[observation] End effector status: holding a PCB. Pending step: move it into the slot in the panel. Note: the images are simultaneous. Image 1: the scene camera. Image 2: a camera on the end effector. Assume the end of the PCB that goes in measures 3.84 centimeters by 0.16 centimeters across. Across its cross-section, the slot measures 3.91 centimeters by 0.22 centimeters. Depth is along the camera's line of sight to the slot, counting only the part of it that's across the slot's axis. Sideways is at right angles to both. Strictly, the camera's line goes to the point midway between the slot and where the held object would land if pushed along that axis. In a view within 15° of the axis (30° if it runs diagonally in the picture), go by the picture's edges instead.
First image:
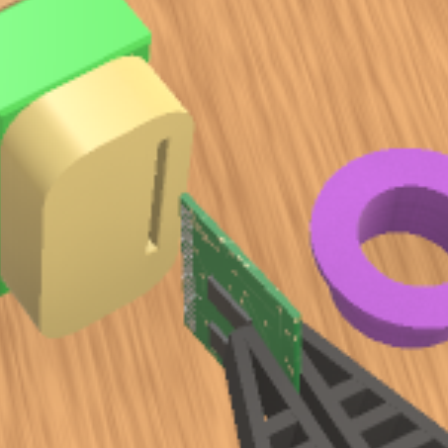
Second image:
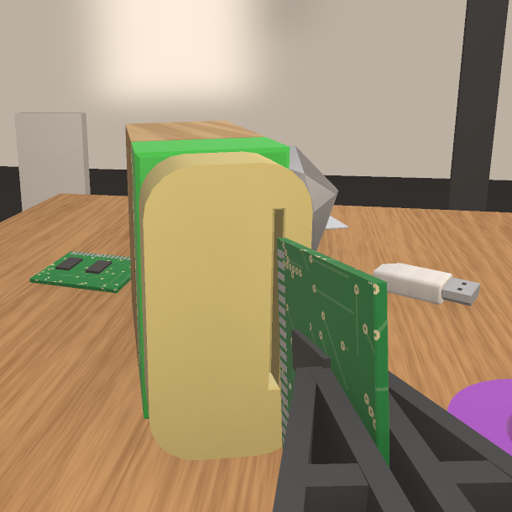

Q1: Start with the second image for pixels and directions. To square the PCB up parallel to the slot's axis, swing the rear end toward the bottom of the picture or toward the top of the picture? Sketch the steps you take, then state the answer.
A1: Leading end at (283, 343)
30 mm back along its center line: (361, 426)
If it were straight, that would be at (360, 462)
The difference has a component of 34.1 px toward the top of the picture
At about 7.07 px/mm, that's 34.1 / 7.07 = 4.8 mm
Its rear end leans asin(4.8 / 30) = 9° that way, so its leading end points toward the bottom of the picture
Answer: down
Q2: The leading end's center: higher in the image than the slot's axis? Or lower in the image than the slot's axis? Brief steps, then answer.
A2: Leading end at (283, 343), slot at (276, 302)
Gap along the axis ≈ 13.4 mm
Pushed straight in, it lands at (262, 311)
Its miss has a component of 8.3 px toward the bottom of the picture
Scale that way ≈ 4.56 px/mm
Offset = 8.3 / 4.56 = 1.8 mm
Answer: lower
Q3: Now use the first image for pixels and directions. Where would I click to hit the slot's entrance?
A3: (158, 198)
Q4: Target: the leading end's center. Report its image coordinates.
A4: (184, 259)
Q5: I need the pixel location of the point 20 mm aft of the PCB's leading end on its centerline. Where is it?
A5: (246, 327)
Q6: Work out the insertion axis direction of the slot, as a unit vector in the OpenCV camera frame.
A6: [-0.54, -0.68, 0.50]
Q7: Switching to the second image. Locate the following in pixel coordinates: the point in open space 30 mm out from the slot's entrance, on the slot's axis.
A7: (337, 387)
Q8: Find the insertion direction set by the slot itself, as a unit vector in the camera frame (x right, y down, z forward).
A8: [-0.08, -0.21, 0.97]
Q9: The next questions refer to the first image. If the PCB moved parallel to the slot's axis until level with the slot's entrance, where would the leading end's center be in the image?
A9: (145, 209)
